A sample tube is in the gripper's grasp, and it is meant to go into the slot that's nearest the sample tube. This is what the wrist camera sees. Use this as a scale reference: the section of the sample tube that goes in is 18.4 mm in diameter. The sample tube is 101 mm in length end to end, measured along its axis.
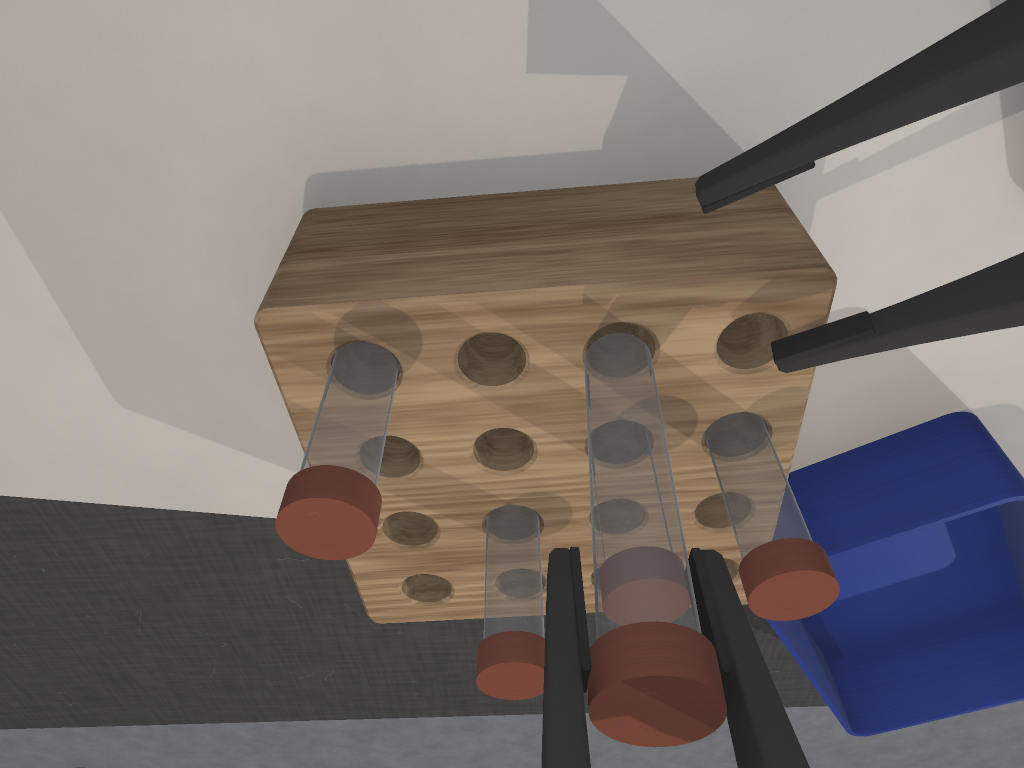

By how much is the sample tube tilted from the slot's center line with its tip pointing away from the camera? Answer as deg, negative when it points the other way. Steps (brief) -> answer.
Tip at [617, 359]
50 mm back along its center line: [631, 488]
If it were straight, that would be at [644, 498]
The difference has a component of 11.2 px toward the camera
At about 2.97 px/mm, that's 11.2 / 2.97 = 3.8 mm
Its back end leans asin(3.8 / 50) = 4° that way, so its tip points away from the camera
Answer: 4

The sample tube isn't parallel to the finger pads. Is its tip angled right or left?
Right

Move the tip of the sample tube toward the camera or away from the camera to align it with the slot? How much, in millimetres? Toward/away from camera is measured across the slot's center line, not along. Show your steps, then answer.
Tip at [617, 359], slot at [621, 353]
Gap along the axis ≈ 1.9 mm
Pushed straight in, it lands at [616, 355]
Its miss has a component of 0.6 px away from the camera
Scale that way ≈ 2.81 px/mm
Offset = 0.6 / 2.81 = 0.2 mm
Answer: Toward, 0.2 mm

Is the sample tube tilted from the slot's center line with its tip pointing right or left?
Right

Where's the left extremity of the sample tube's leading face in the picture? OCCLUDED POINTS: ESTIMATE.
[588, 364]

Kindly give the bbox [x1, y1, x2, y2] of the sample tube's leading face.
[587, 334, 647, 383]

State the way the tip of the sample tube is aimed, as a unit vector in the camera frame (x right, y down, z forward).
[0.06, -0.60, 0.80]
